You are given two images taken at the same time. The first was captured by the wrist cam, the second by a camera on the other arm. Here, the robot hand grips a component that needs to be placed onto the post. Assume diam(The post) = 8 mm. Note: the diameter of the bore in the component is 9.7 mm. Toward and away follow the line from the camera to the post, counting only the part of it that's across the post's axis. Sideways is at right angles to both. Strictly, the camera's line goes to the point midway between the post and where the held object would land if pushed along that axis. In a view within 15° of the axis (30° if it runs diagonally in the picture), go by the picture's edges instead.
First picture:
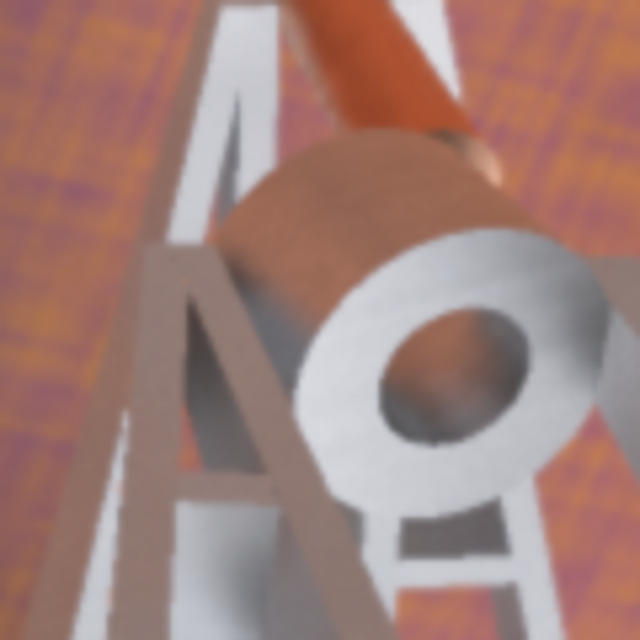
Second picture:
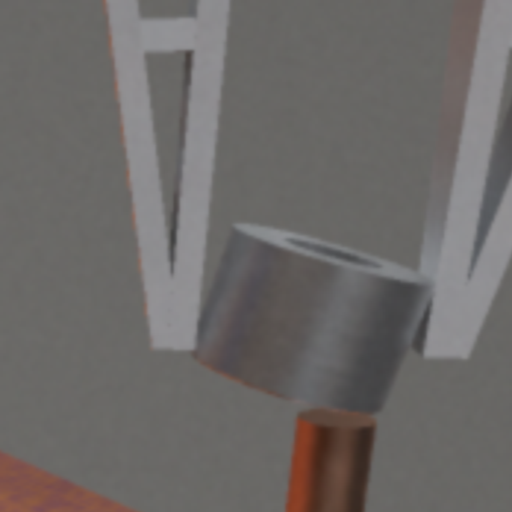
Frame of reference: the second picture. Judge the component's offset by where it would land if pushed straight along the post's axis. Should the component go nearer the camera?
No

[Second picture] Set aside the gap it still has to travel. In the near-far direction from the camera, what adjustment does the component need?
Move it farther from the camera.

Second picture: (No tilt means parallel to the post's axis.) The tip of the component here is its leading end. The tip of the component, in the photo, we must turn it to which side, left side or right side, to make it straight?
right

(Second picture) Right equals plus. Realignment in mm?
5.6 mm
